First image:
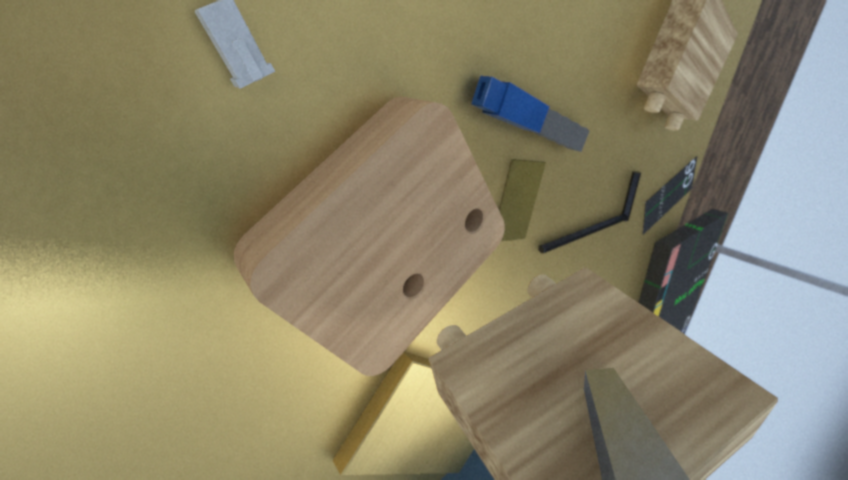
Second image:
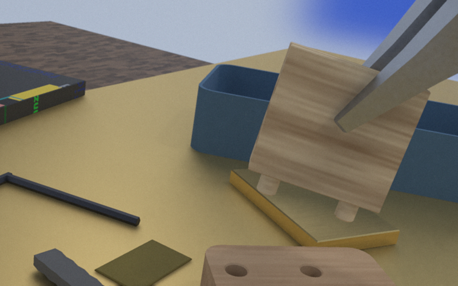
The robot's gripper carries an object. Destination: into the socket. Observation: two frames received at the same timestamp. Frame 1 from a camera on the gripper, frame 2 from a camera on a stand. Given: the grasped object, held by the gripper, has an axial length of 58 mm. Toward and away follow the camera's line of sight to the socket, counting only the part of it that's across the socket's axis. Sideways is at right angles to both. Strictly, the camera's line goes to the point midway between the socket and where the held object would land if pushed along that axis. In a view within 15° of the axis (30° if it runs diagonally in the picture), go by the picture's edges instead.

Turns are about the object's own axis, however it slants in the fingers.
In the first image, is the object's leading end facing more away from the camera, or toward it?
away
